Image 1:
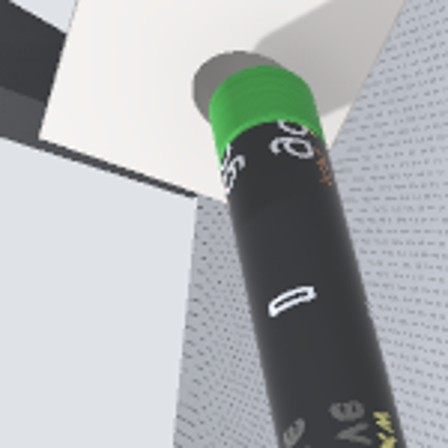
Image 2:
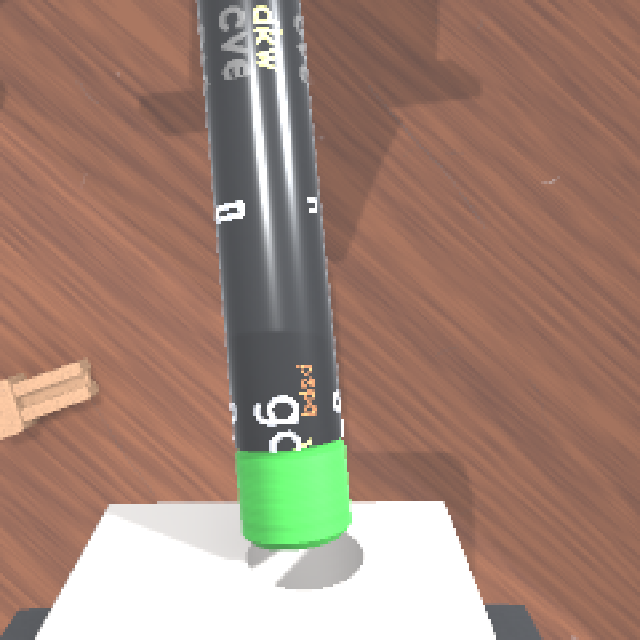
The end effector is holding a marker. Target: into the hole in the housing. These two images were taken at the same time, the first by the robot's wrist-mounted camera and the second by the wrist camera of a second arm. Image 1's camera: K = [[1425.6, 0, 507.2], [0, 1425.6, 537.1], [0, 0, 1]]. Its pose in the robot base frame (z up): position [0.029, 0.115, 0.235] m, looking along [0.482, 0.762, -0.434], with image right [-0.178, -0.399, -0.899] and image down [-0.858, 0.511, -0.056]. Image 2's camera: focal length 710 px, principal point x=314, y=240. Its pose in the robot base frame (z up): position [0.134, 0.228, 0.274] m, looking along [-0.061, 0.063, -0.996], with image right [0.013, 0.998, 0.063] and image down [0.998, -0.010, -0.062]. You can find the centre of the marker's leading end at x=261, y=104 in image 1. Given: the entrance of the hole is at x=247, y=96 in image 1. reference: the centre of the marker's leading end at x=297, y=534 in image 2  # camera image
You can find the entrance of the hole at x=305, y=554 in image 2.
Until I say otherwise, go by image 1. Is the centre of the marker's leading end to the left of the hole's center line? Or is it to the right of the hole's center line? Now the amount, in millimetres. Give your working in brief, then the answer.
Leading end at x=261, y=104, hole at x=247, y=96
Gap along the axis ≈ 1.5 mm
Pushed straight in, it lands at x=262, y=96
Its miss has a component of 14.8 px to the right
Scale that way ≈ 8.45 px/mm
Offset = 14.8 / 8.45 = 1.8 mm
Final answer: right, 1.8 mm
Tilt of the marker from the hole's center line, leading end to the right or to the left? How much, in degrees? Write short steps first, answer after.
Leading end at x=261, y=104
30 mm back along its center line: x=303, y=283
If it were straight, that would be at x=235, y=286
The difference has a component of 67.1 px to the right
At about 9.31 px/mm, that's 67.1 / 9.31 = 7.2 mm
Its rear end leans asin(7.2 / 30) = 14° that way, so its leading end points to the left
Final answer: left, 14 degrees
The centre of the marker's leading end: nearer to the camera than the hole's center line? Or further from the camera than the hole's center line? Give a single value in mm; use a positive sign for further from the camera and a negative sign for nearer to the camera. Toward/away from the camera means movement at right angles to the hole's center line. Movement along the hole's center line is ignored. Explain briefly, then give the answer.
Image 1: leading end at x=261, y=104, hole at x=247, y=96
Image 2: leading end at x=297, y=534, hole at x=305, y=554
Let g be the gap along the axis, d the offset away from image 1's camera, and s the offset to the right in image 1
s ≈ 1.8 mm
In image 1 it looks 0.5 mm out along the axis: 0.64 g + 0.77 d - 0.01 s = 0.5
In image 2 it looks -0.8 mm across the axis (right is positive): 0.98 d - 0.2 s = -0.8
Solving: g = 1.3 mm, d = -0.4 mm
Final answer: -0.4
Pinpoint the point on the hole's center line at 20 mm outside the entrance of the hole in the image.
x=229, y=212
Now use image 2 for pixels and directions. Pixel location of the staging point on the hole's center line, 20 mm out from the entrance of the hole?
x=304, y=383
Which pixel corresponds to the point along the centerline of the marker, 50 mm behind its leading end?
x=258, y=111
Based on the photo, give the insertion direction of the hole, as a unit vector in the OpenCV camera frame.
[0.00, 0.99, 0.13]
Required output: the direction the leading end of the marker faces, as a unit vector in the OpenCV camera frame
[0.10, 0.99, -0.10]
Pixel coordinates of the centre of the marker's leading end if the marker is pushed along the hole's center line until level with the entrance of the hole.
x=297, y=546
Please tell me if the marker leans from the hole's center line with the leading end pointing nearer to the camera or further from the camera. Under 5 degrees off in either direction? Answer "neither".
nearer
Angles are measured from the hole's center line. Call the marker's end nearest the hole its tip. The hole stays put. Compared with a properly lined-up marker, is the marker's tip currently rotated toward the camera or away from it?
The tip is rotated 13° toward the camera.
